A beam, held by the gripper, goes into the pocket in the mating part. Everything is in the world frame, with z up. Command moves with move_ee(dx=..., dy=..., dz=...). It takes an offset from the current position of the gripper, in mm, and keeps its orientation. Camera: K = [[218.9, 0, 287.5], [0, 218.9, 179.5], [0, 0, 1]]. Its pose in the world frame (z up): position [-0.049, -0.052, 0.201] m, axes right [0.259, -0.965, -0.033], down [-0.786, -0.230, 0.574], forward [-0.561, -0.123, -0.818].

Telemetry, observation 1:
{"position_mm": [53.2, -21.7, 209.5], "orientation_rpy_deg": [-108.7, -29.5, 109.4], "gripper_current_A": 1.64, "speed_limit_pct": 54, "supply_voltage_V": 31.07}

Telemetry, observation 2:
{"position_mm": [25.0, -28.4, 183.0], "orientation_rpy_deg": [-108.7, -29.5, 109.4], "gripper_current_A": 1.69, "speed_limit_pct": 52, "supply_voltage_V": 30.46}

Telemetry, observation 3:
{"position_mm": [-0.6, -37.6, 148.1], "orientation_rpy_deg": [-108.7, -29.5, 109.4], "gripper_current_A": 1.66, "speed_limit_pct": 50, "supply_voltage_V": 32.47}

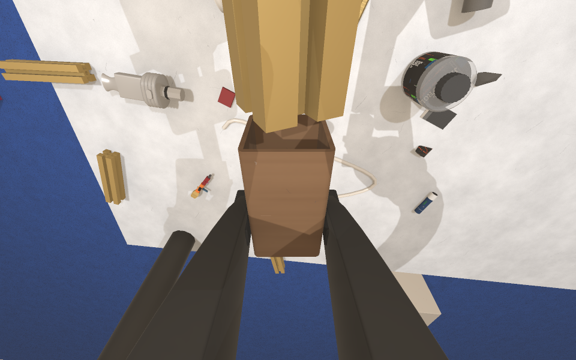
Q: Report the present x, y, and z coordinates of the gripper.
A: [-0.6, -37.6, 148.1]

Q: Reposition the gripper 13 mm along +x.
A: move_ee(dx=13.0, dy=0.0, dz=0.0)

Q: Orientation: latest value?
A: [-108.7, -29.5, 109.4]
